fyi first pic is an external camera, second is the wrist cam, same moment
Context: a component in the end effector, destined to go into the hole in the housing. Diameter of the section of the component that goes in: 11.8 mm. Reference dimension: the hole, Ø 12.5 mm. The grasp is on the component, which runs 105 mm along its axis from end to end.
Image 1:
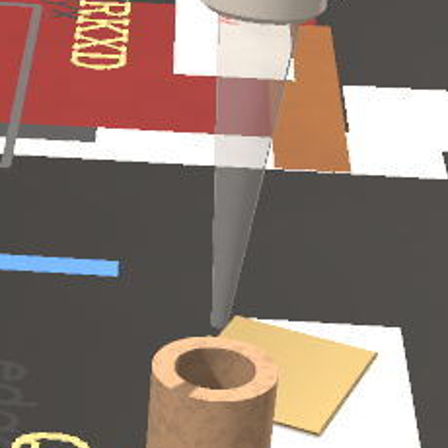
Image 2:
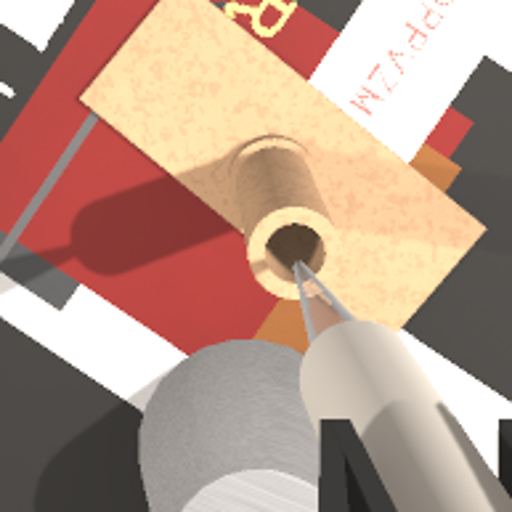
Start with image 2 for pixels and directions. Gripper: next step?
Swing the component's rear end 4 deg left, pivoting on its tip. Then slide it straight in.
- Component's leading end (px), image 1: [219, 325]
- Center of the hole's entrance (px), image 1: [215, 368]
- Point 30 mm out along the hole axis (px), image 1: [230, 190]
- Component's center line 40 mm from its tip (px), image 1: [252, 71]
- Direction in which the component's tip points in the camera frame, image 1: [-0.07, 0.88, 0.46]
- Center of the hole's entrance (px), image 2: [295, 253]
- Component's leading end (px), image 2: [299, 267]
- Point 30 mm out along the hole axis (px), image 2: [312, 312]
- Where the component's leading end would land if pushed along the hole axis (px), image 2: [295, 253]
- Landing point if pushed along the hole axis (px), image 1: [215, 368]
